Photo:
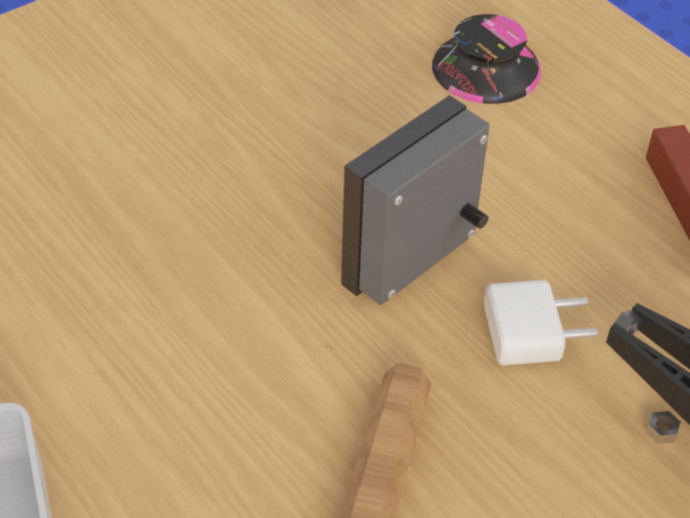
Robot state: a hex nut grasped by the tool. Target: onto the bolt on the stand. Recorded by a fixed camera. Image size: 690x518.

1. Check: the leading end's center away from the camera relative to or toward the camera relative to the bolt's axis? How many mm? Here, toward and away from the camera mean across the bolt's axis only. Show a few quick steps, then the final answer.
Leading end at [619, 322], bolt at [483, 222]
Gap along the axis ≈ 83.0 mm
Pushed straight on, it lands at [480, 226]
Its miss has a component of 0.2 px toward the camera
Scale that way ≈ 0.84 px/mm
Offset = 0.2 / 0.84 = 0.2 mm
Answer: Toward, 0.2 mm
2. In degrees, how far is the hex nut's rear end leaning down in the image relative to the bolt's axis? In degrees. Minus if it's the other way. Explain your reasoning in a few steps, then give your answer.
Leading end at [619, 322]
10 mm back along its center line: [637, 334]
If it were straight, that would be at [637, 335]
The difference has a component of 0.6 px up in the image
At about 2.25 px/mm, that's 0.6 / 2.25 = 0.3 mm
Its rear end leans asin(0.3 / 10) = 2° that way, so its leading end points down in the image
Answer: -2
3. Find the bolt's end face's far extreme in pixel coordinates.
[486, 224]
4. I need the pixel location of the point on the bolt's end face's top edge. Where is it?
[488, 215]
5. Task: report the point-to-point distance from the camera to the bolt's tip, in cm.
62.8 cm
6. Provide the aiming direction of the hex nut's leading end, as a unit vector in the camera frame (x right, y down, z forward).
[-0.70, -0.50, 0.51]
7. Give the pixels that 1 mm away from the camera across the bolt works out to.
0.8
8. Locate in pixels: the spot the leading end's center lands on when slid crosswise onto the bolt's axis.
[622, 318]
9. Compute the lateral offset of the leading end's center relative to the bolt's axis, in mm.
2.6 mm
